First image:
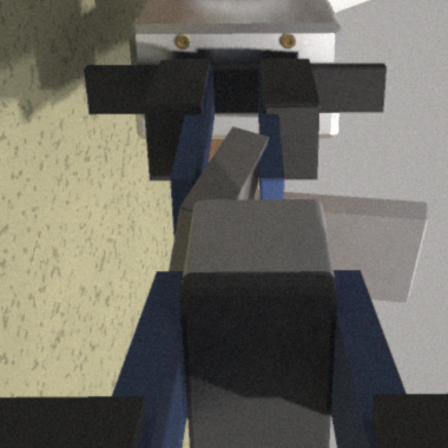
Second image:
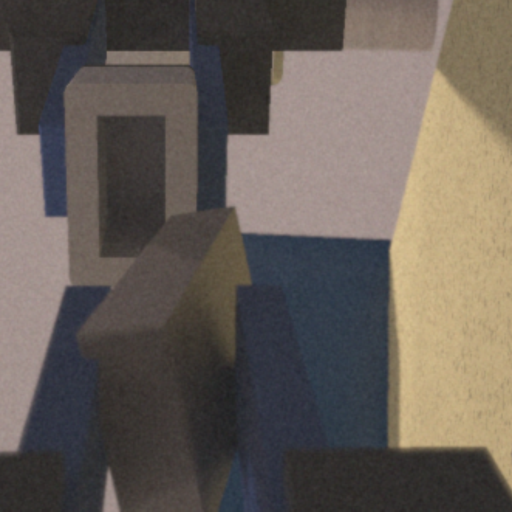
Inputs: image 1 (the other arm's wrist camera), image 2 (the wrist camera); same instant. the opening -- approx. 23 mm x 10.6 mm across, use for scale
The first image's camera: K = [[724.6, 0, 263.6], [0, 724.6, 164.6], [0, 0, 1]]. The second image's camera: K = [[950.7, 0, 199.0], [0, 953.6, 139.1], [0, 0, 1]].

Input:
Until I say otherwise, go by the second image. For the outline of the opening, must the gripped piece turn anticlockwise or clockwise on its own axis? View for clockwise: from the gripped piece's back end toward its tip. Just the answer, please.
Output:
clockwise
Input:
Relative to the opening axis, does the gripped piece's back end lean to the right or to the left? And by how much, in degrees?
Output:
left, 12.8 deg
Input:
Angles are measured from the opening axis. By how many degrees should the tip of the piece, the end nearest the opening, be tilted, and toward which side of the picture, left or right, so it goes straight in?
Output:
12.8° to the left
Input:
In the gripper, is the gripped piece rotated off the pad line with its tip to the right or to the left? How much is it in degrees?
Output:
right, 13.0 deg
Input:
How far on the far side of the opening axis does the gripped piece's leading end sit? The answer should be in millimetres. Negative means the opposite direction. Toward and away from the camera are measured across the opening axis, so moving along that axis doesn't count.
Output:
8
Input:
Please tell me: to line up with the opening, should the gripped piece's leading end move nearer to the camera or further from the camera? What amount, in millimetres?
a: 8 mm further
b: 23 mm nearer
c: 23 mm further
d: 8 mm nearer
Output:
d
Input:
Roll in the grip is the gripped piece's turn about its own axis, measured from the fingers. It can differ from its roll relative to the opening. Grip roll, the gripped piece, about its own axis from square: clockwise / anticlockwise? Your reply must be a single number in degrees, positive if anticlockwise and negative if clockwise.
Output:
12.4
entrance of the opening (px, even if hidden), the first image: [258, 285]
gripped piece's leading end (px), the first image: [193, 258]
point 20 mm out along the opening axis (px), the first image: [258, 223]
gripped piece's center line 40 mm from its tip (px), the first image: [241, 170]
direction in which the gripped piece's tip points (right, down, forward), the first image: [-0.21, 0.43, -0.88]
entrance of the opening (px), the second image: [131, 187]
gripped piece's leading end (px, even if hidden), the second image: [219, 284]
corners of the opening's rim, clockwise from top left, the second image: [96, 115], [165, 115], [166, 257], [99, 257]
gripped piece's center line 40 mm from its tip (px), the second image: [146, 428]
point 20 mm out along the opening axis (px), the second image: [125, 225]
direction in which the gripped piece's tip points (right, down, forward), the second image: [0.20, -0.21, 0.96]
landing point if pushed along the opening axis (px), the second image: [213, 238]
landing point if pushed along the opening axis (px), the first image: [183, 325]
